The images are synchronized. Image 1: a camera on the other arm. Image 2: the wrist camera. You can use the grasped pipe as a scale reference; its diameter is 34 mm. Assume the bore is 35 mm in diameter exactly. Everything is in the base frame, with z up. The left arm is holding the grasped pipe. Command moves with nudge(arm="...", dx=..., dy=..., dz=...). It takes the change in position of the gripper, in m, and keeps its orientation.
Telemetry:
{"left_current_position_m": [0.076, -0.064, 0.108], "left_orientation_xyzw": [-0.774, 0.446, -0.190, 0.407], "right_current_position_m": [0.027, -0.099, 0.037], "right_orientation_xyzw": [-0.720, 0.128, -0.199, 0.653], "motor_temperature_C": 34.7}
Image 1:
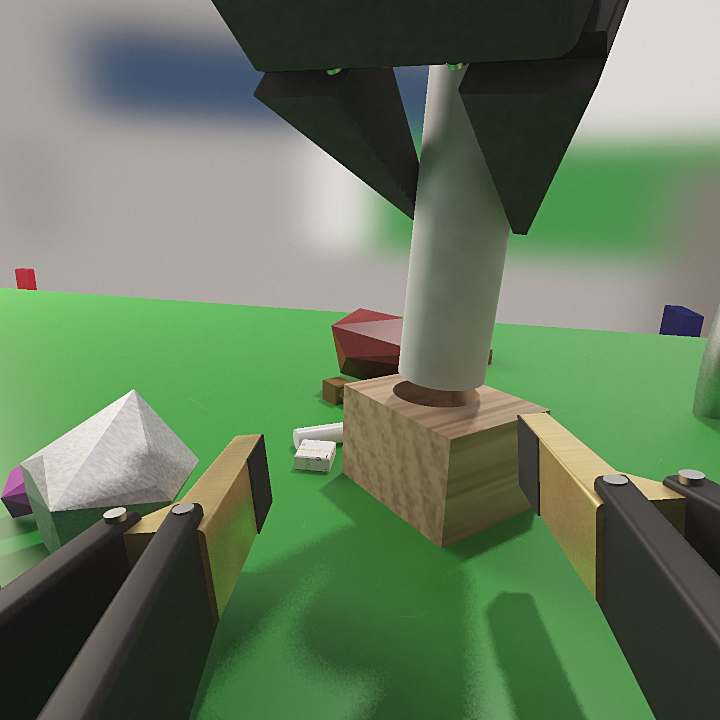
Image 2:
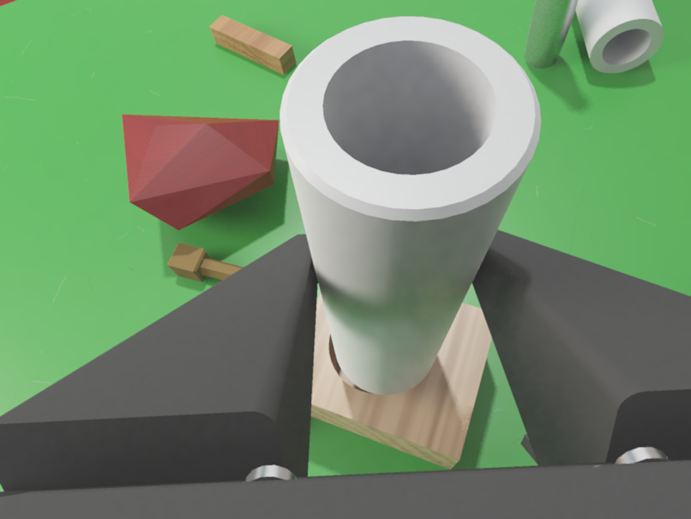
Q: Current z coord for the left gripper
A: 0.108 m
